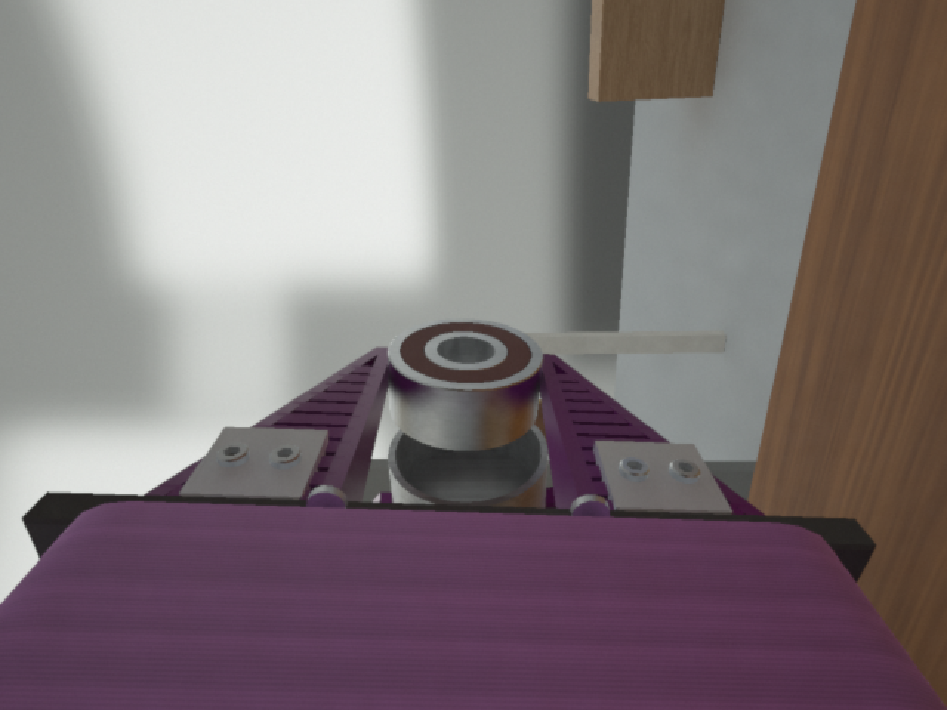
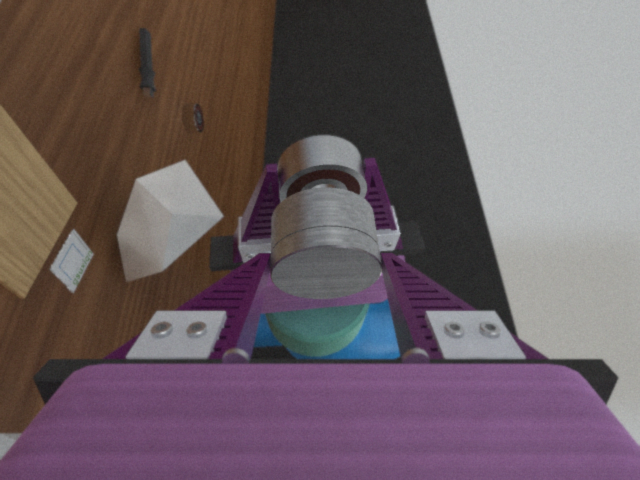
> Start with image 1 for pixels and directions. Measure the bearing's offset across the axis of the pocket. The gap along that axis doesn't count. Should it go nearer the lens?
Yes
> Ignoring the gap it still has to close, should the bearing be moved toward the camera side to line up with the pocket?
Yes
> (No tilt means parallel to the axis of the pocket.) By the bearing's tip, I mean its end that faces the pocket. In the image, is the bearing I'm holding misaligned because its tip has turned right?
No
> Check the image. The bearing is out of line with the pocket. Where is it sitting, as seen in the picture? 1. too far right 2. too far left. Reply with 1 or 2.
2
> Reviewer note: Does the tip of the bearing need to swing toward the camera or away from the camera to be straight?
The tip needs to swing 2.2° away from the camera.
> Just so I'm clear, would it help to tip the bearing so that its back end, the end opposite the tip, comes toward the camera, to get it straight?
Yes
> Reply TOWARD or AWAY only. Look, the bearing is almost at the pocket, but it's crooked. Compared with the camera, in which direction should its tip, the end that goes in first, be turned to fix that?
AWAY
